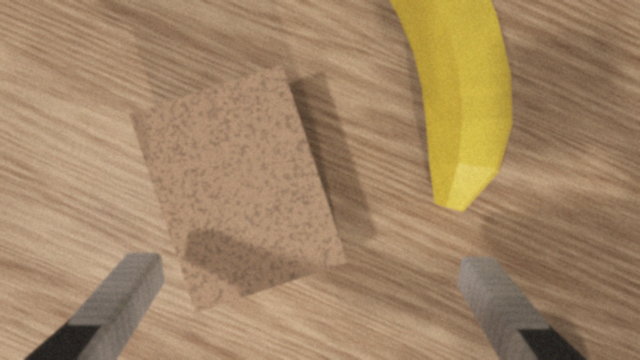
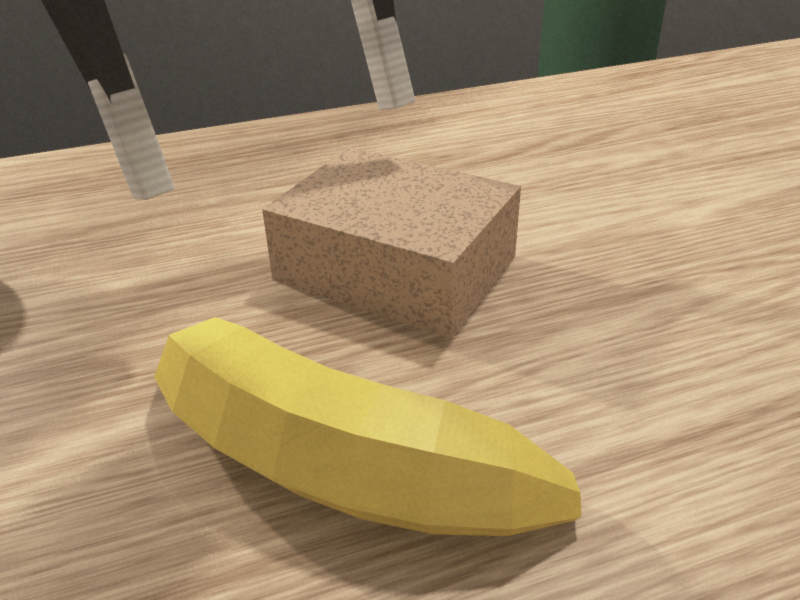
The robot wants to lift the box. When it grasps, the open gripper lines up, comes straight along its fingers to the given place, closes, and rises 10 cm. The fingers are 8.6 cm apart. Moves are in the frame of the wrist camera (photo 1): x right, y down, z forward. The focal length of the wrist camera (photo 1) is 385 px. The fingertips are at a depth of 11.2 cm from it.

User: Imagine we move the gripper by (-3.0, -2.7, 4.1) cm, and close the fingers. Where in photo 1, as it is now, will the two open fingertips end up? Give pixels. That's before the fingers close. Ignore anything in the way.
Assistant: (129, 176) and (345, 179)

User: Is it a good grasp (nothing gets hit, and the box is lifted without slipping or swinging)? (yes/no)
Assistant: yes
